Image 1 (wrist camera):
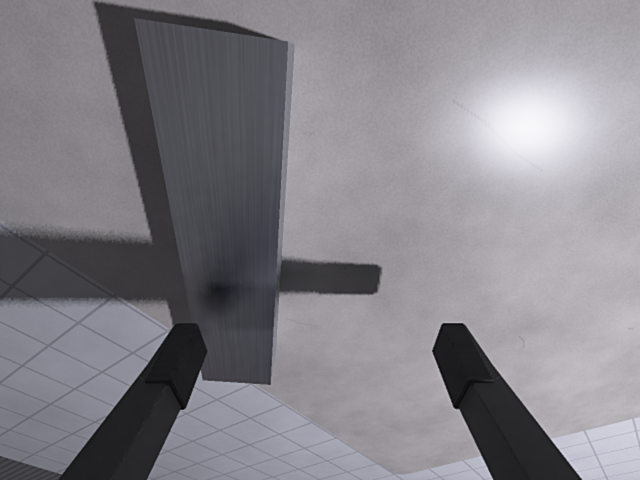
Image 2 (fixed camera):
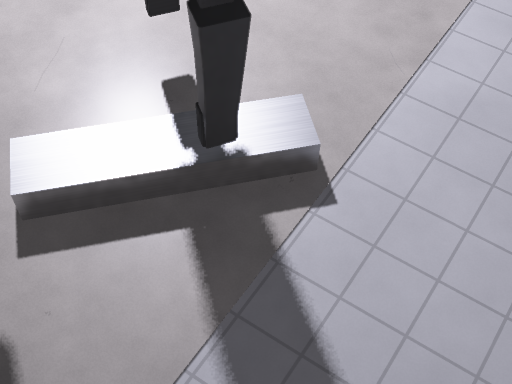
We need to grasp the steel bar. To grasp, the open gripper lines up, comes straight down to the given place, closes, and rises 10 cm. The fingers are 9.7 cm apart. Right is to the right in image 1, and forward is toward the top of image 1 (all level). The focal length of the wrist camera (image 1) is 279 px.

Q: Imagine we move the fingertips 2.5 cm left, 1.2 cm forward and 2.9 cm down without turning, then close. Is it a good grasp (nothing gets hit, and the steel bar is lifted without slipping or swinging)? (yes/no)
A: yes

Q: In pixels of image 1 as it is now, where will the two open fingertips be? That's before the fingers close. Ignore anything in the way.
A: (165, 271) and (367, 271)

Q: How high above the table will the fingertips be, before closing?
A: 0.6 cm

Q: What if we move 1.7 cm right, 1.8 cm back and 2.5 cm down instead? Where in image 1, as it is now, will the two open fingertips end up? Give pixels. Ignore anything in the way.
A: (260, 321) and (444, 320)
